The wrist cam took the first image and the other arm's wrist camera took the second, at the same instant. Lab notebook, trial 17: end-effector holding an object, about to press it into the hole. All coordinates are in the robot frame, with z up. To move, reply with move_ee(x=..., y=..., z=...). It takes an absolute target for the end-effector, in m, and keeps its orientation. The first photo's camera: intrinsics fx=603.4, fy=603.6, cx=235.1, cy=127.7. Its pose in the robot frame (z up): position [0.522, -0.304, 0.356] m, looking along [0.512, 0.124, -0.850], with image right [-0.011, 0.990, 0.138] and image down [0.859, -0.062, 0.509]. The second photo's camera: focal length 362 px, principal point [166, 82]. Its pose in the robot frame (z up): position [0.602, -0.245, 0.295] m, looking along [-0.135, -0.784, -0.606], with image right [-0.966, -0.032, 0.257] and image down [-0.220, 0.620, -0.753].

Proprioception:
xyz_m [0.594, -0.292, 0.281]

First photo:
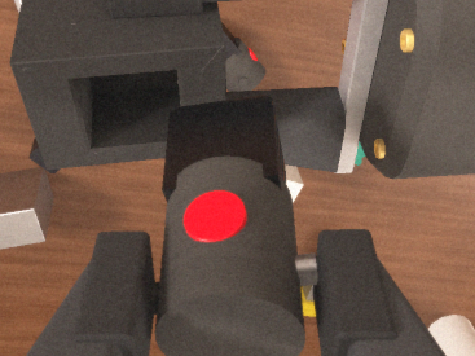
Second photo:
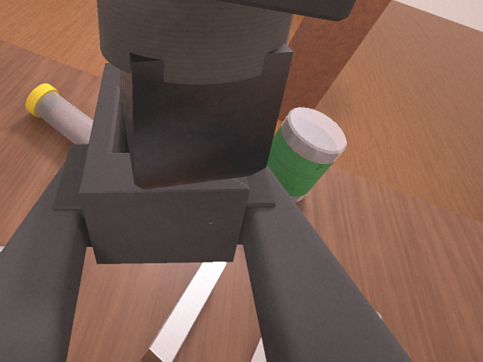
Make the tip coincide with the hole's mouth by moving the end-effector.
move_ee(x=0.596, y=-0.313, z=0.268)
